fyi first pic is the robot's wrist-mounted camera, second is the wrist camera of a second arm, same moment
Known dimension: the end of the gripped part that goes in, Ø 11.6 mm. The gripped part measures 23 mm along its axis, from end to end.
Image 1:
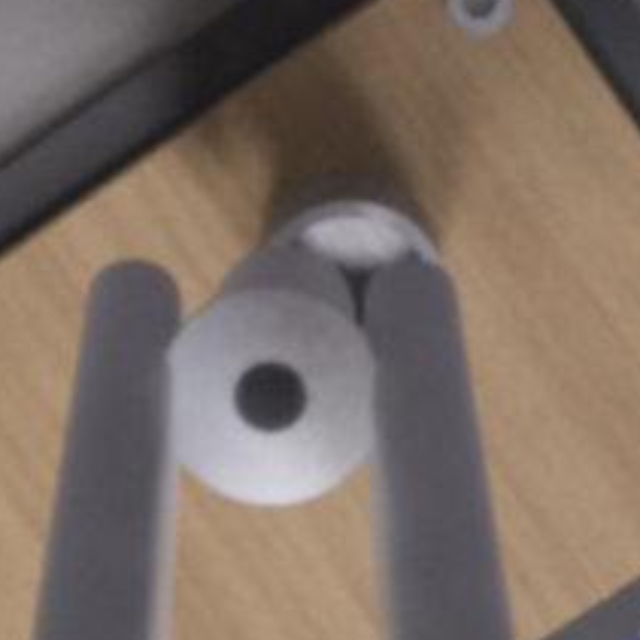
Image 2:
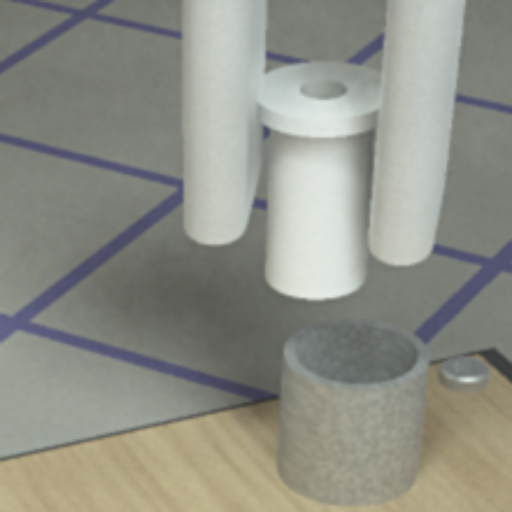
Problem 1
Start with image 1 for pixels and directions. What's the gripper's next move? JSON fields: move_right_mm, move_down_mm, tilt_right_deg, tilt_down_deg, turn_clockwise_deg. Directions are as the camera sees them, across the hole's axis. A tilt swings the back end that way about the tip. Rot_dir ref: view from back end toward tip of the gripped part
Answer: {"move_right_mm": 5.6, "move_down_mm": 1.0, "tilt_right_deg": 1, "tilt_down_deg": 0, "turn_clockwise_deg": 0}
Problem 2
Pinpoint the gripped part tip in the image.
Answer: [283, 314]
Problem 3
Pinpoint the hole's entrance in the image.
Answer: [349, 299]
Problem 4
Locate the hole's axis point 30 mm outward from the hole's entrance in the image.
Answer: [357, 402]
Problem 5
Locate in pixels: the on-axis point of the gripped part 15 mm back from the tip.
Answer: [275, 366]
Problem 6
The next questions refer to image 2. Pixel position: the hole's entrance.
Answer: [356, 353]
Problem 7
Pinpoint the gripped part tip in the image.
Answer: [315, 275]
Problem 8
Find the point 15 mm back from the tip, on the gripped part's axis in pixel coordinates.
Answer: [320, 154]
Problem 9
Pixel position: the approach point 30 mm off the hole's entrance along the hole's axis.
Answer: [377, 112]
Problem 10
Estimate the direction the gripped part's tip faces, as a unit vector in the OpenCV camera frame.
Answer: [0.05, 0.77, 0.63]
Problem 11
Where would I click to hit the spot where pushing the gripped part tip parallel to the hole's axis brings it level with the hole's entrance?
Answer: [310, 345]
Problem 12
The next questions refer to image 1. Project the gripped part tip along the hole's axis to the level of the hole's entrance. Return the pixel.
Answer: [285, 287]
